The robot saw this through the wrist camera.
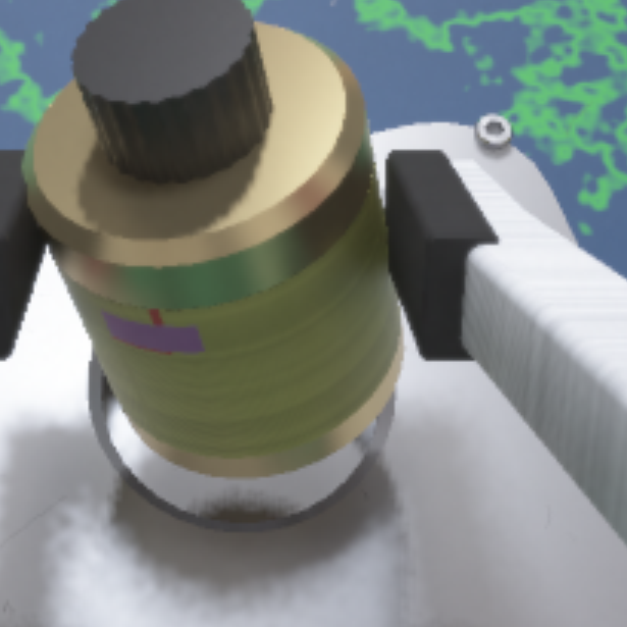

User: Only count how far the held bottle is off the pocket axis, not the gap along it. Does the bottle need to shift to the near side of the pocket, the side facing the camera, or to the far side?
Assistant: far
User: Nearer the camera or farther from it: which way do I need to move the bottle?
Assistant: Farther from it.
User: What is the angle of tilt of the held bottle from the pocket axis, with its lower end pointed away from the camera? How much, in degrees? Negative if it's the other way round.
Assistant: -14
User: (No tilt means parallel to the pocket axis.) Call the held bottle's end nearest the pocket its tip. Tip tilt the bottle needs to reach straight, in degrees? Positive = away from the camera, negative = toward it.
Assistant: +14°
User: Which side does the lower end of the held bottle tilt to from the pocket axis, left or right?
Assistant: right
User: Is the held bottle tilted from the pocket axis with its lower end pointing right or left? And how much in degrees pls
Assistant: 14° right
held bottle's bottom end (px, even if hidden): (260, 360)
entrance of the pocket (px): (241, 379)
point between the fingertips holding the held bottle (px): (213, 203)
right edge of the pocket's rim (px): (382, 393)
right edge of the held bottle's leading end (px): (391, 353)
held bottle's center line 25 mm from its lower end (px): (223, 241)
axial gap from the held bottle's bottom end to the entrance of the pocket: 1.4 cm
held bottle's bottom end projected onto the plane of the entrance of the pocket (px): (255, 397)
